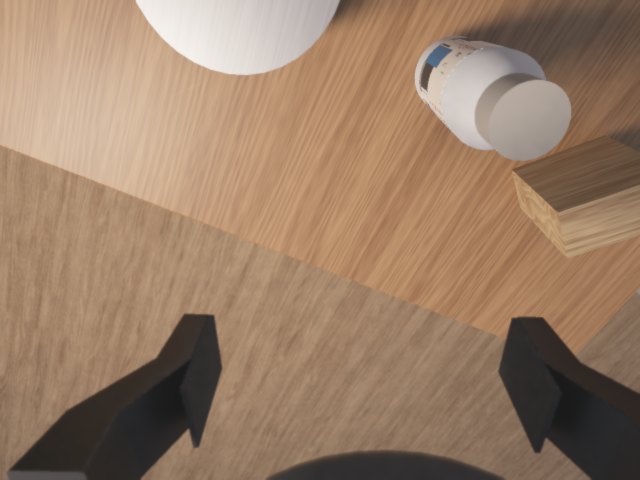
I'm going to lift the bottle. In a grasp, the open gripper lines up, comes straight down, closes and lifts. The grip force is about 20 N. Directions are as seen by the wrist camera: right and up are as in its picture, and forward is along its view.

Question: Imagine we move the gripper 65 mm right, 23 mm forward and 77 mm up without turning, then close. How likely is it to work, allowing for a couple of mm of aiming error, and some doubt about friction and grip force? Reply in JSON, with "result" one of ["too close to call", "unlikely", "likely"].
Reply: {"result": "likely"}

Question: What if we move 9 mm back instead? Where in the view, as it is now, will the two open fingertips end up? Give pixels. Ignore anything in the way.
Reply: (212, 348) and (516, 351)

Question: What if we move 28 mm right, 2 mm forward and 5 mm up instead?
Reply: (305, 325) and (587, 327)
